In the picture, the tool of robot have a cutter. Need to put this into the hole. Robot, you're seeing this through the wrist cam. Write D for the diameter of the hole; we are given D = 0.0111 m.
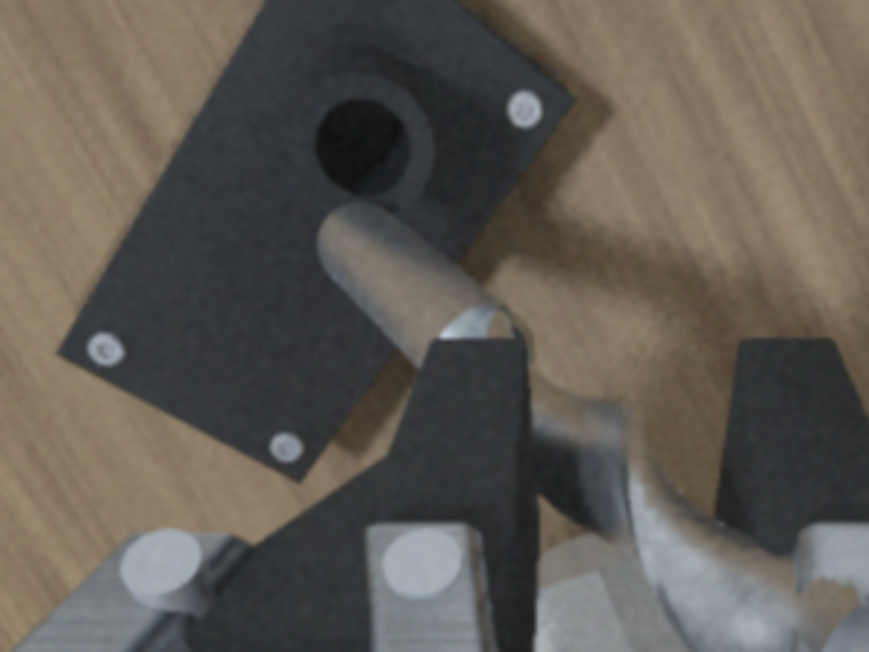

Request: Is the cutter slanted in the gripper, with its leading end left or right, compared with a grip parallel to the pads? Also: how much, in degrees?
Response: 27° left

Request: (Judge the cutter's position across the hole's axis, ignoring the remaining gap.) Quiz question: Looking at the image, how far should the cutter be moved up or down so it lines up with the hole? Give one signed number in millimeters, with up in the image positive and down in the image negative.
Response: +10.4 mm

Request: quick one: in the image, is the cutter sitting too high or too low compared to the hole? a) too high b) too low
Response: b

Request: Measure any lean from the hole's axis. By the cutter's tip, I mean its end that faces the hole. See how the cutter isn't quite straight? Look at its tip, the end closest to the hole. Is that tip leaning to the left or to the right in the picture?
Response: Left

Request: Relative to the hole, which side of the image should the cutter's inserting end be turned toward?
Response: Right
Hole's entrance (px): (363, 148)
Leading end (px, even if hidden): (357, 242)
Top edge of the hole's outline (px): (358, 98)
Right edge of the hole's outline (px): (410, 146)
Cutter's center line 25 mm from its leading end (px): (427, 305)
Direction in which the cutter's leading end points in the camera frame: [-0.46, -0.46, 0.76]
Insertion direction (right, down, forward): [-0.20, -0.52, 0.83]

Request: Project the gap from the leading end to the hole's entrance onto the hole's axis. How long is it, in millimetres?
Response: Can't tell exactly when looking along the axis: about 0 to 5 mm. A look from the side would settle it.
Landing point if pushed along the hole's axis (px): (357, 236)
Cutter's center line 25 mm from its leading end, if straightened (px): (360, 315)
